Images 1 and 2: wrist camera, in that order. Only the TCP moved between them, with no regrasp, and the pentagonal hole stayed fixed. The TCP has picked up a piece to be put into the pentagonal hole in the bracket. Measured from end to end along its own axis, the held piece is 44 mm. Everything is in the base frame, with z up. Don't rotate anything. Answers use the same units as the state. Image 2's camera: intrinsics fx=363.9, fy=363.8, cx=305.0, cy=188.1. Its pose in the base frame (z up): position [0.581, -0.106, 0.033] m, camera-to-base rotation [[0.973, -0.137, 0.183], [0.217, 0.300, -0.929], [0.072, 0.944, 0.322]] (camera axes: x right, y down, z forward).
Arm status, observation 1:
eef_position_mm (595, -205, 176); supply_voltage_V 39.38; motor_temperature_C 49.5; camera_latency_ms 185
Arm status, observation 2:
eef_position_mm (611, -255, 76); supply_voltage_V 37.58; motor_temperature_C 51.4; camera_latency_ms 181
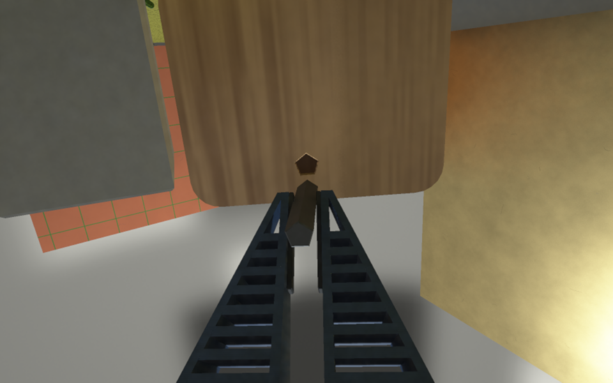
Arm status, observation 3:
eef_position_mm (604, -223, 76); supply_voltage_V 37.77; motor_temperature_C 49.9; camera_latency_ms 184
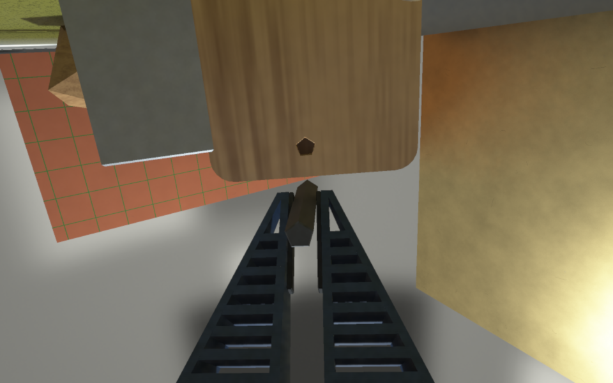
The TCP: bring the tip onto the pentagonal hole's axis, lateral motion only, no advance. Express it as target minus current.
(0, 0, -8)
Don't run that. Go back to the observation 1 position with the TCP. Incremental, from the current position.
(-9, 18, 100)
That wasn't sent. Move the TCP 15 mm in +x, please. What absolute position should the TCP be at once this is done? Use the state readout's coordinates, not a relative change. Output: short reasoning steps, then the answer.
Now at (604, -223, 76)
Move by (15, 0, 0)
x: 604 + 15 = 619
y: -223 + 0 = -223
z: 76 + 0 = 76
Final answer: (619, -223, 76)
